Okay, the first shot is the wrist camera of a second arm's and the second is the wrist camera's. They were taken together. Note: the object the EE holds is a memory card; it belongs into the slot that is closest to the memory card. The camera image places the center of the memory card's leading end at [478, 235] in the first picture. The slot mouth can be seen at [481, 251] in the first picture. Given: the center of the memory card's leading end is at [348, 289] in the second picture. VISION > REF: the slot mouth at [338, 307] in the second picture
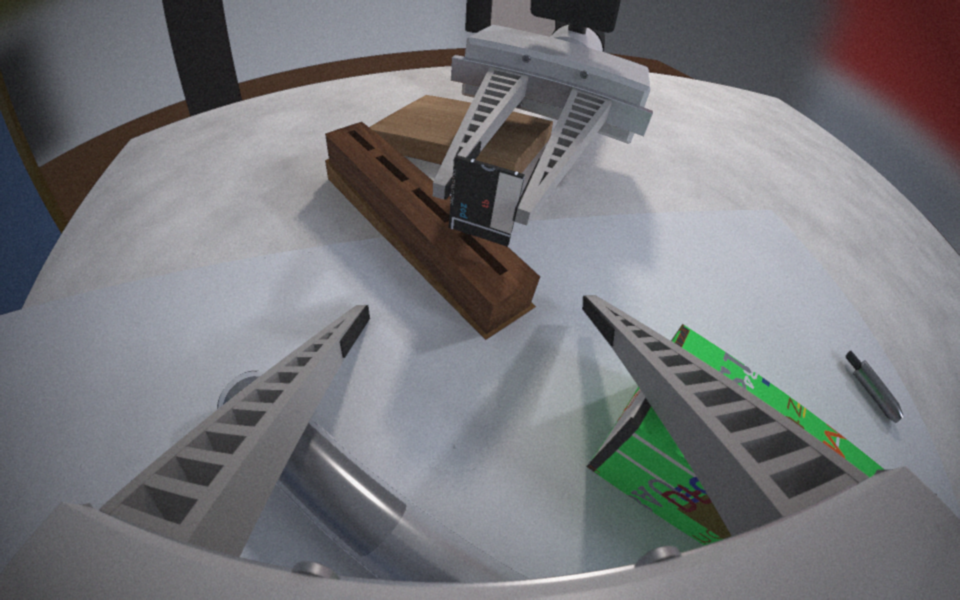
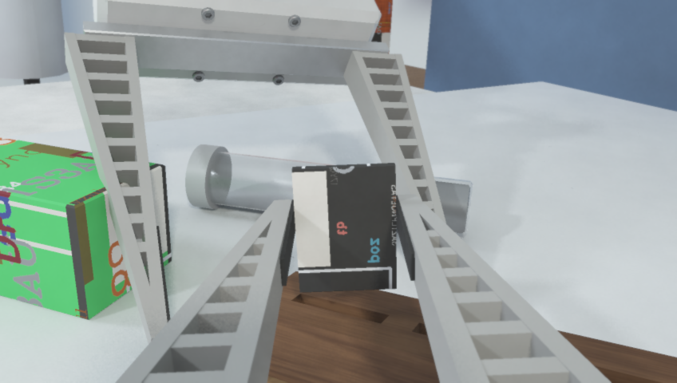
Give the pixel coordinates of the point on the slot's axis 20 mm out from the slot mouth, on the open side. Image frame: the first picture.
[488, 212]
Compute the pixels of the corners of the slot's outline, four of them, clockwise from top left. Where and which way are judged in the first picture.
[456, 234], [465, 230], [508, 270], [499, 275]
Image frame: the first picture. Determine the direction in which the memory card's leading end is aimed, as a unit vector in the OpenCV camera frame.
[-0.10, 0.61, 0.79]
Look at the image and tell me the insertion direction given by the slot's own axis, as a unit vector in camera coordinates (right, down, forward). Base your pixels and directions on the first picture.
[-0.10, 0.60, 0.79]
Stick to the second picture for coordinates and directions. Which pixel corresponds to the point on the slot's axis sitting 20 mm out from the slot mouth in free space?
[335, 234]
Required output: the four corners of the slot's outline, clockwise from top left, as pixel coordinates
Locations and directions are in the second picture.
[291, 300], [300, 293], [389, 315], [380, 323]
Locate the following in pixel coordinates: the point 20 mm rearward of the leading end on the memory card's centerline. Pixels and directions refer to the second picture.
[345, 214]
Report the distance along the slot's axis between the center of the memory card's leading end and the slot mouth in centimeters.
0.6 cm
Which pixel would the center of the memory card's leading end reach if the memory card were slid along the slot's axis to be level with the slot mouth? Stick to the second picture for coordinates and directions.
[349, 310]
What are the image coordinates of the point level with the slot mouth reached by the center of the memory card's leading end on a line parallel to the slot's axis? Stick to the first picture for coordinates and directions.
[476, 246]
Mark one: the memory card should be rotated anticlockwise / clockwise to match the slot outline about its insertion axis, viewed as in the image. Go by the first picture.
clockwise
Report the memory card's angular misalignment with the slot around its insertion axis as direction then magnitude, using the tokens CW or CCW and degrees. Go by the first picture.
CCW 31
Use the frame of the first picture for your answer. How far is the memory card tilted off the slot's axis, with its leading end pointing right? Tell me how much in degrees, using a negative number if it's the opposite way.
0
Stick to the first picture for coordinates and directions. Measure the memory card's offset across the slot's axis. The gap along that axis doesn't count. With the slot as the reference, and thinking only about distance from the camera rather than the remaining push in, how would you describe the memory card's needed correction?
Closer to the camera
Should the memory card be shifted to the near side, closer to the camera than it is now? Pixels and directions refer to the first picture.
Yes
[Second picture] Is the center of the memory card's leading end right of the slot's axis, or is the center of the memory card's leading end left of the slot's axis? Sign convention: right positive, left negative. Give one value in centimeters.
0.3
